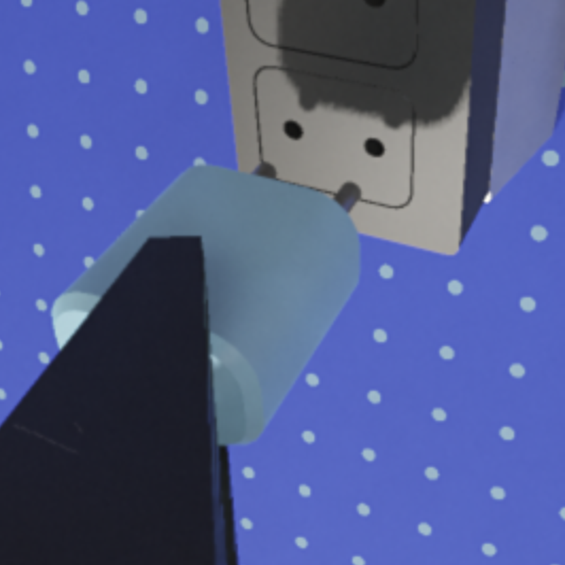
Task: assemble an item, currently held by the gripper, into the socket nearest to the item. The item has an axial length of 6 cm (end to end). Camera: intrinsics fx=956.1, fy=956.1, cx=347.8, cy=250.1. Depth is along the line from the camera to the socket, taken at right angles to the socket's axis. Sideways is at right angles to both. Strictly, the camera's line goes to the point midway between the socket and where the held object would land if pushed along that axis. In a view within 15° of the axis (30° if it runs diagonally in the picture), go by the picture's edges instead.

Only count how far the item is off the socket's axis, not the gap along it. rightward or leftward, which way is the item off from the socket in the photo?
rightward
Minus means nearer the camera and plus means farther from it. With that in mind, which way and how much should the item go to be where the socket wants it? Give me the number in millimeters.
-1.1 mm
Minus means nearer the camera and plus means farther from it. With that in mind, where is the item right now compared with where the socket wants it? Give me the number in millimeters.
+1.1 mm
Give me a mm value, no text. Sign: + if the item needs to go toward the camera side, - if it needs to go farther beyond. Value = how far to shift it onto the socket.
1.1
